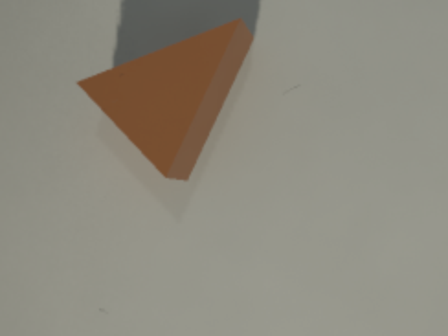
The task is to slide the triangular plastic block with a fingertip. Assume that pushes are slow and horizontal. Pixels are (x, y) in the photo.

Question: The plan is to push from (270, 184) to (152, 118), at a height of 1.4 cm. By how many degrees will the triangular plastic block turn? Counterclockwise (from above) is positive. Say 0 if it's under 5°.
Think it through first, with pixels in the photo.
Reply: In the photo, it goes mostly left.
The center of mass is at (172, 98).
The push's line passes below the center of mass.
Pushing left, below the center of mass, turns it clockwise.
Answer: -37
